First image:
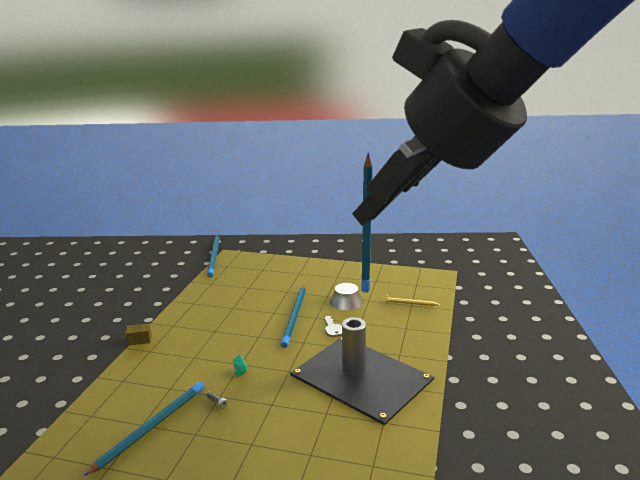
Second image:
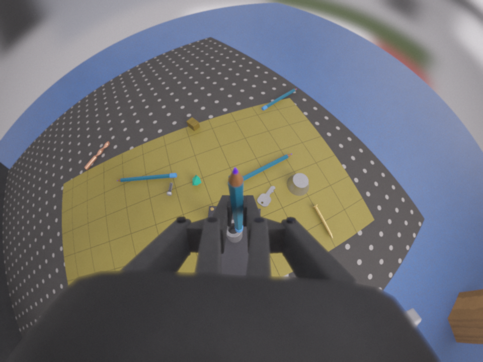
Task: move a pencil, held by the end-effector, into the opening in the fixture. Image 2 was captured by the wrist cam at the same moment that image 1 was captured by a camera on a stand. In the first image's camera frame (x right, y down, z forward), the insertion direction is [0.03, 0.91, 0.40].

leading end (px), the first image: (365, 290)
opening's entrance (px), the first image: (353, 323)
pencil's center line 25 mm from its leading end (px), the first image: (366, 266)
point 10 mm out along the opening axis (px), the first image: (353, 314)
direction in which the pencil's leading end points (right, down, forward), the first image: [0.01, 0.91, 0.41]
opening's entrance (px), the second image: (233, 228)
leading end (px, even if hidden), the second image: (239, 229)
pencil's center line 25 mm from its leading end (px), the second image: (238, 224)
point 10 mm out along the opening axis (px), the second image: (232, 226)
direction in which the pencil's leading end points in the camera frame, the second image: [0.00, 0.43, 0.90]
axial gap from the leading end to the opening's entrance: 34.0 mm
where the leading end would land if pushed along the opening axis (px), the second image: (239, 234)
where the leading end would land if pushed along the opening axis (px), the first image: (365, 322)
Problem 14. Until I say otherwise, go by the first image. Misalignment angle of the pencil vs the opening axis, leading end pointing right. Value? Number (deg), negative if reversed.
-1
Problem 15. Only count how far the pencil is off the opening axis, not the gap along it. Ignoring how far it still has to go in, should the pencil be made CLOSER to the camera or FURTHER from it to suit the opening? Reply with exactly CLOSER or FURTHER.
CLOSER
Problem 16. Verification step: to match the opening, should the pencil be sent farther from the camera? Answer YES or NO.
NO
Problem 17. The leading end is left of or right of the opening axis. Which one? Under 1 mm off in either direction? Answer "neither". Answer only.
right
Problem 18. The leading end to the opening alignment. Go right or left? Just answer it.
left
